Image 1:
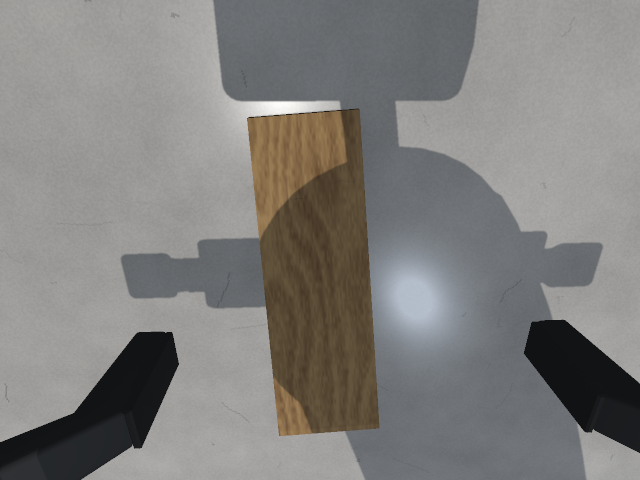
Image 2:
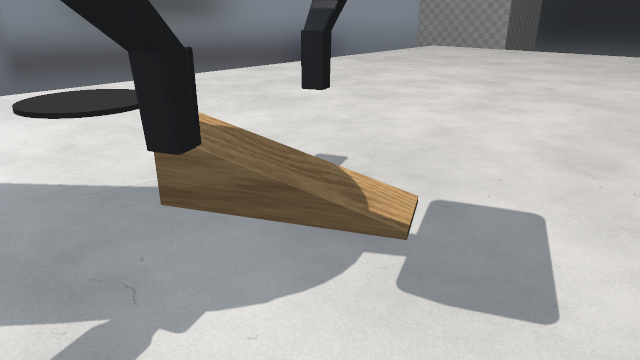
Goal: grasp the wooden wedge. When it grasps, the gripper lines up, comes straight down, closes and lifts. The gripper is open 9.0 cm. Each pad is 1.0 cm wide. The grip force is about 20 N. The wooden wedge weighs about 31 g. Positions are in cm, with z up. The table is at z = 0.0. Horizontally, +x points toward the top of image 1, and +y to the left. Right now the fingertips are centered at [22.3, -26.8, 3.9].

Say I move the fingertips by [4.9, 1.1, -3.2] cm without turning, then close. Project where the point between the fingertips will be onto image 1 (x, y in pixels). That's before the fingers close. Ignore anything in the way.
[306, 127]

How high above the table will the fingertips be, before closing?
0.7 cm

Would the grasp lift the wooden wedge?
No.

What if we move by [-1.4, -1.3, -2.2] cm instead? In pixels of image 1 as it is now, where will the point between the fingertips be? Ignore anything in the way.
[385, 332]

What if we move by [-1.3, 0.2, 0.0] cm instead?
[344, 381]

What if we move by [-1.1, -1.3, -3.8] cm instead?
[376, 297]

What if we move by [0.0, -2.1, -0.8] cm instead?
[423, 321]

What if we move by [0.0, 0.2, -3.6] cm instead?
[336, 274]

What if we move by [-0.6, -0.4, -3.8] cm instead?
[352, 285]
